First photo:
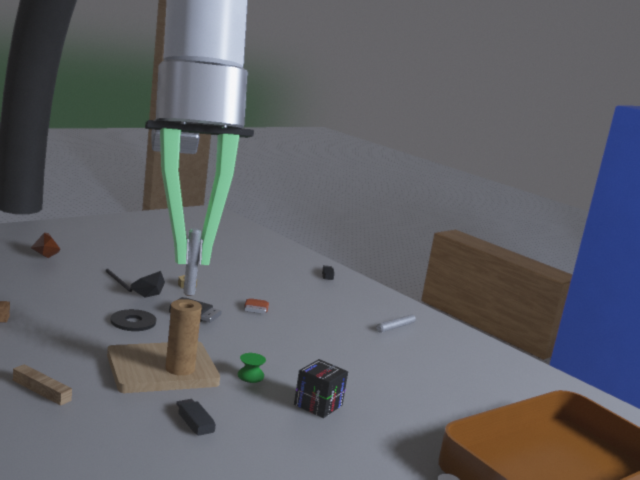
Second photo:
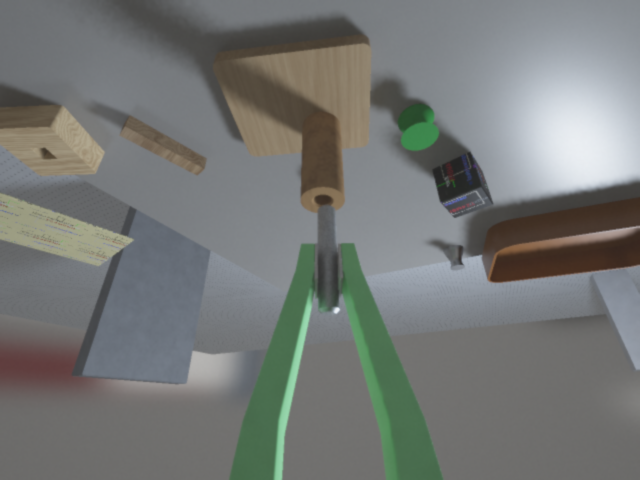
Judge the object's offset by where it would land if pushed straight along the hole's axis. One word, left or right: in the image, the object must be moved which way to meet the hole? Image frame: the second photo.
left

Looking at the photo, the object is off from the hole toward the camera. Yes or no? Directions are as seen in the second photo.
Yes

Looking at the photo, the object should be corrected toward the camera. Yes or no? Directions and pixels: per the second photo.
No
